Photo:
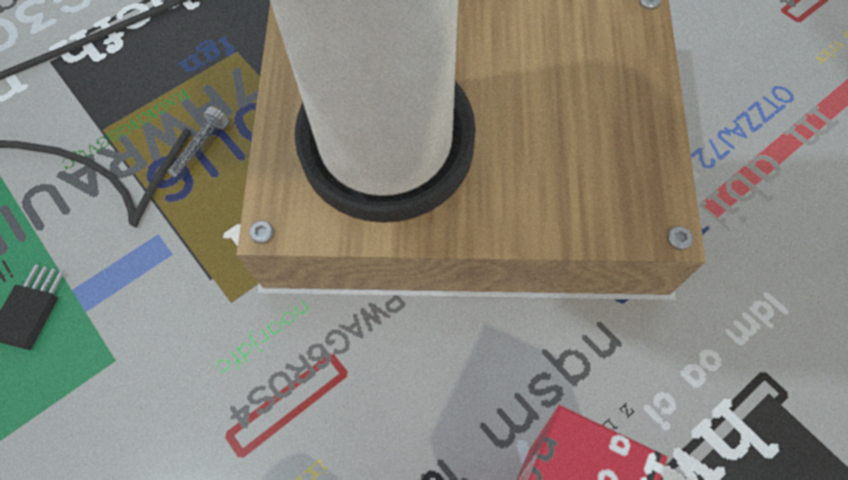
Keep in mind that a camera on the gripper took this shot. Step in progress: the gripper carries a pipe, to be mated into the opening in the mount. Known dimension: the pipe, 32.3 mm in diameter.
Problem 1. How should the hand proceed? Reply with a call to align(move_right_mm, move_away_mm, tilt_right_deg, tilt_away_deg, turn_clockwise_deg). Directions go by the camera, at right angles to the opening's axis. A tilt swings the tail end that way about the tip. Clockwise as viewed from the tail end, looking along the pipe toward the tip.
align(0.2, 1.7, 0, 0, 0)
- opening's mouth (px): [384, 128]
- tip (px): [384, 134]
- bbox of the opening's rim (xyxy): [307, 64, 461, 197]
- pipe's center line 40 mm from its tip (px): [369, 24]
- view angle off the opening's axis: 31°
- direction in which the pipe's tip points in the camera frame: [0.02, 0.38, 0.93]
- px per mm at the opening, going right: 4.1
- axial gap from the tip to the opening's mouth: 0.2 mm
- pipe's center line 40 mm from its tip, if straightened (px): [369, 24]
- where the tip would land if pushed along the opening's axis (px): [384, 134]
